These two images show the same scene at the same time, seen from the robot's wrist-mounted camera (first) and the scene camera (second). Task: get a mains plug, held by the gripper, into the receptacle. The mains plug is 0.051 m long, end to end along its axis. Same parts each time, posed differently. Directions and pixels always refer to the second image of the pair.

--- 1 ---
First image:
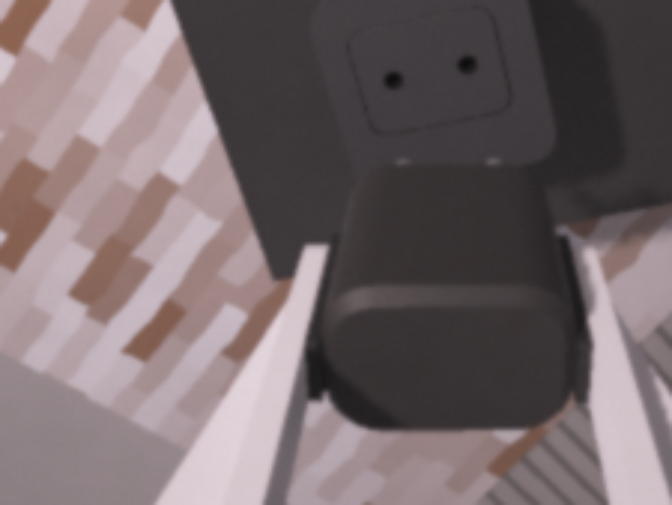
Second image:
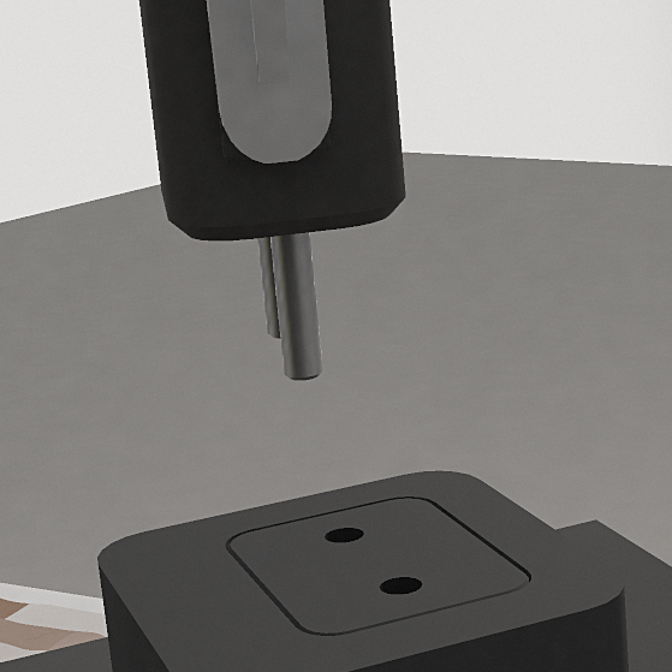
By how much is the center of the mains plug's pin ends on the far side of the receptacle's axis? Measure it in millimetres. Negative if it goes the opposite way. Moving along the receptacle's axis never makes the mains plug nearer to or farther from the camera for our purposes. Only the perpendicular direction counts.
-5.8

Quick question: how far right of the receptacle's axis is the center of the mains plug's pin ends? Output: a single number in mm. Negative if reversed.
-6.9

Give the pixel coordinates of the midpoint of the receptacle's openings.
[371, 559]

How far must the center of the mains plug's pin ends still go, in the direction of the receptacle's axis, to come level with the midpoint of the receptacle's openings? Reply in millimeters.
29.0 mm

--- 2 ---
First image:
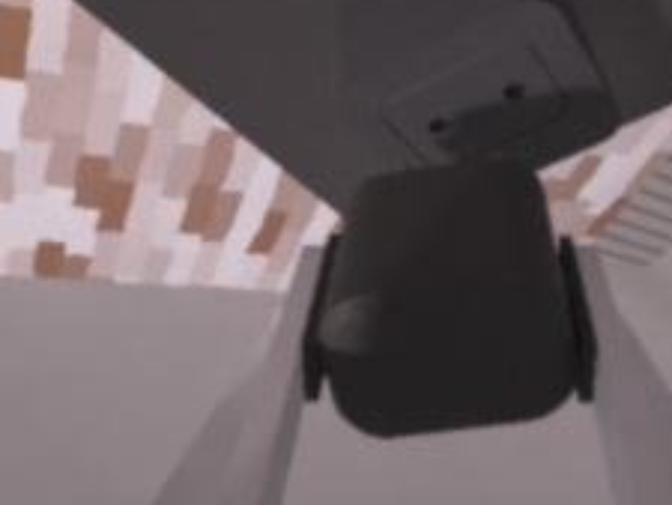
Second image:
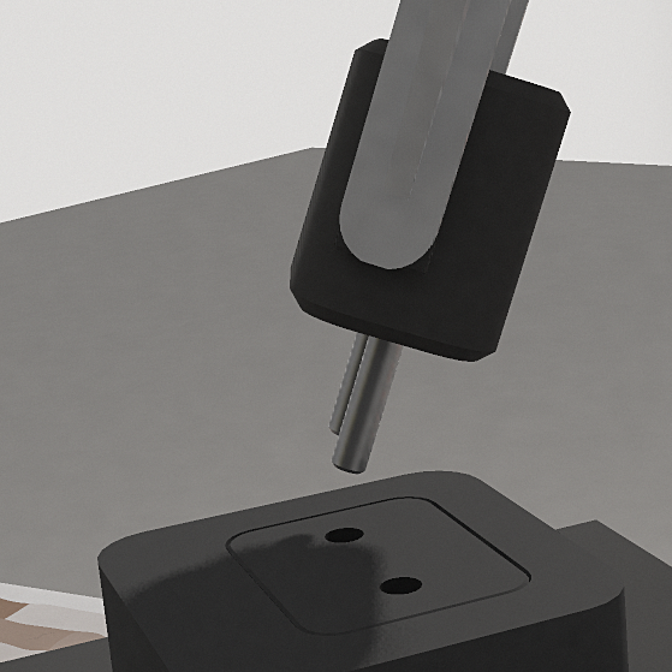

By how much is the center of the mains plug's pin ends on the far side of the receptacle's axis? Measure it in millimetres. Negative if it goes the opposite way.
8.0

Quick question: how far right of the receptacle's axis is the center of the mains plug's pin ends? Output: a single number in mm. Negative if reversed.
-2.1

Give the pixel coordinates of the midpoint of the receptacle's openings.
[371, 559]

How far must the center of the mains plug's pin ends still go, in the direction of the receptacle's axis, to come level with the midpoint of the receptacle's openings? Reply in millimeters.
11.8 mm

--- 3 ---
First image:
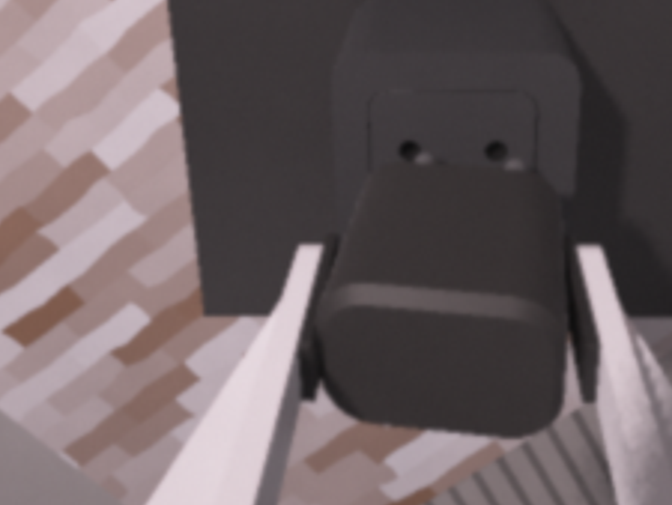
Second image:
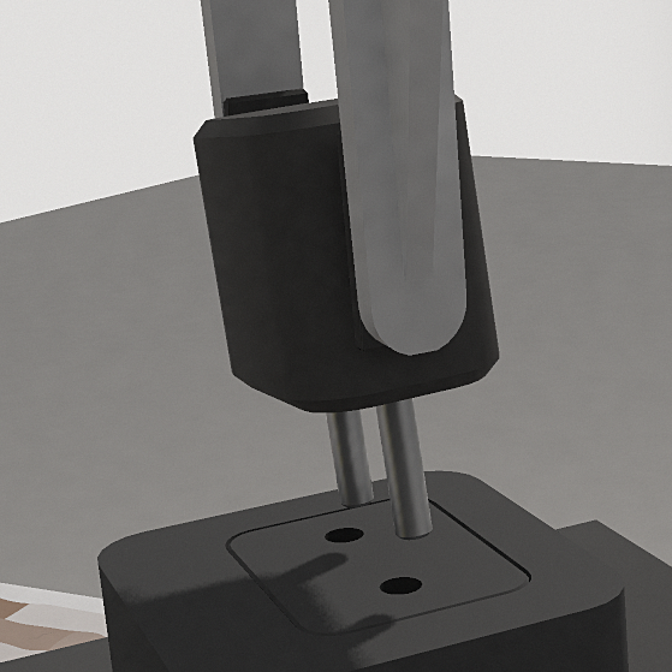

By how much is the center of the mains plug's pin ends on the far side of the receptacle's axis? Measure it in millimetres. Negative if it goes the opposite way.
-3.1

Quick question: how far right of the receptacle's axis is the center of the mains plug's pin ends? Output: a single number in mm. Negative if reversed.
2.1

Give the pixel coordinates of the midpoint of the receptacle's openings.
[371, 559]

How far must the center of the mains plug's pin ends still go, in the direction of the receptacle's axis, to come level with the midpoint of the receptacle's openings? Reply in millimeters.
6.4 mm

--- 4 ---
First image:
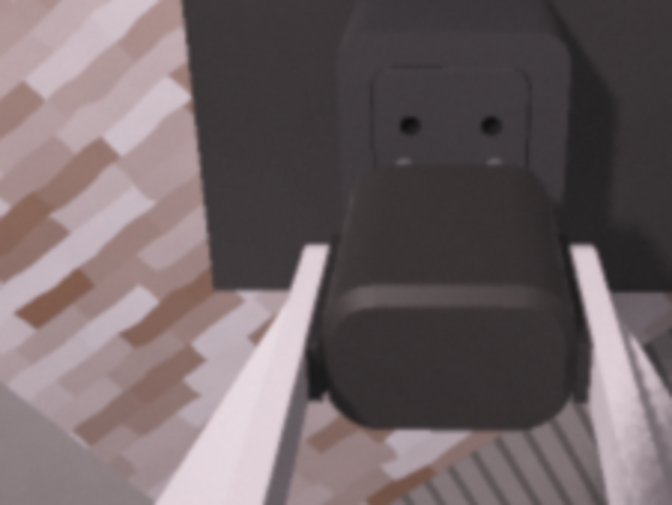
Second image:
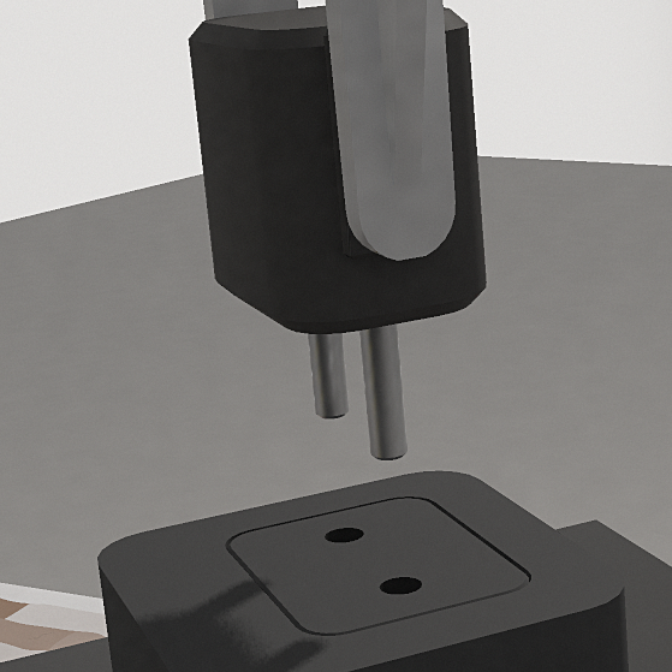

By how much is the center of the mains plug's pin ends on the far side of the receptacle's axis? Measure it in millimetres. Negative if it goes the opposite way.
0.0

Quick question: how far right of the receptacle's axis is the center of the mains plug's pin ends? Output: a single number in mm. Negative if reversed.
0.0

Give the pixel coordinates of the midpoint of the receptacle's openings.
[371, 559]

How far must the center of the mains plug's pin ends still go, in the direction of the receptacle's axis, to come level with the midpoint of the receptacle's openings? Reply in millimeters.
16.5 mm

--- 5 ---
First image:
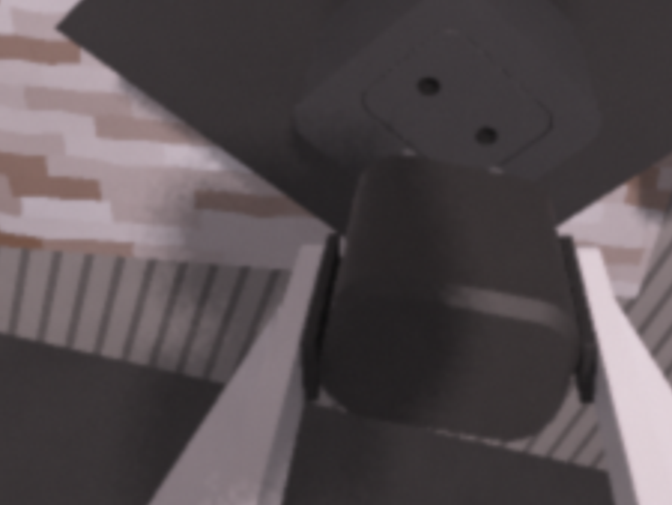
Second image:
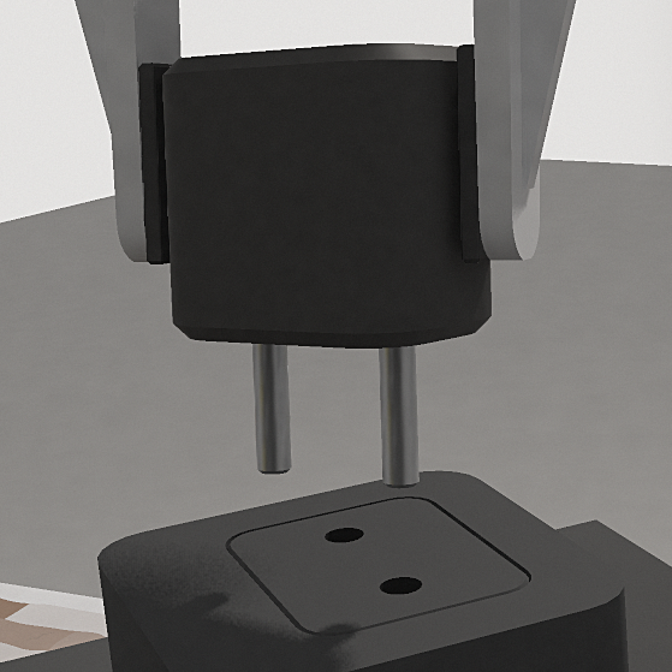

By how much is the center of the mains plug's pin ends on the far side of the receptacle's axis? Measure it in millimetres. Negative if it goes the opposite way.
-3.5

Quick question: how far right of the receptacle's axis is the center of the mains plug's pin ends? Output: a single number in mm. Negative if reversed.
-3.4

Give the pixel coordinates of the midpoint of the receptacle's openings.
[371, 559]

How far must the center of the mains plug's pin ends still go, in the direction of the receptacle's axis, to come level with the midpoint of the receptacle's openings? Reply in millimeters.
12.4 mm
